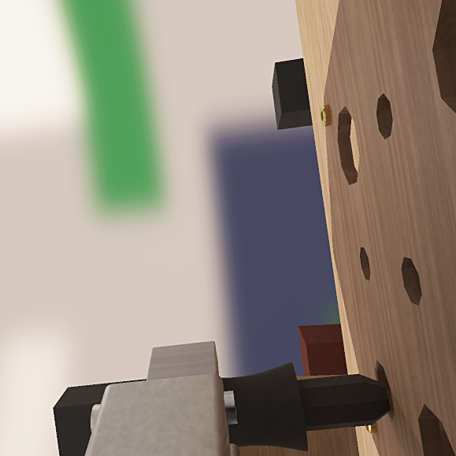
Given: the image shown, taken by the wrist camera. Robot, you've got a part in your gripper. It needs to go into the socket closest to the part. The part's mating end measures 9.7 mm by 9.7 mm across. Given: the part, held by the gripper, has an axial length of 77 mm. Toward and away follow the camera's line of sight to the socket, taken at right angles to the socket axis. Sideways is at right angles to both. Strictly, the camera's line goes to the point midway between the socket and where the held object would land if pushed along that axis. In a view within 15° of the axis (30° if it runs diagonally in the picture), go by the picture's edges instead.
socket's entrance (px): (383,390)
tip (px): (384,397)
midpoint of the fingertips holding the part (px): (192,393)
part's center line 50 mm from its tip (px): (171,417)
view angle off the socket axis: 77 degrees
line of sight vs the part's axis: 74 degrees
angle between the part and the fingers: 90 degrees

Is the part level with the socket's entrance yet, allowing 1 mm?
yes
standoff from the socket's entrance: 0 mm
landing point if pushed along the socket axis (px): (386,397)

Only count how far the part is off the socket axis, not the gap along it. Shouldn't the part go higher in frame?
Yes

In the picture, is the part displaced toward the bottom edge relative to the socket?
Yes

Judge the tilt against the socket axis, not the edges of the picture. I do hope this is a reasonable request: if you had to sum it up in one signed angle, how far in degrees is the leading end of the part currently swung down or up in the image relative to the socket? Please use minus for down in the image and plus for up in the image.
+4°

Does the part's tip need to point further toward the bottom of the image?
Yes

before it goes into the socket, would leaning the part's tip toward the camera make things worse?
no
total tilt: 5 degrees
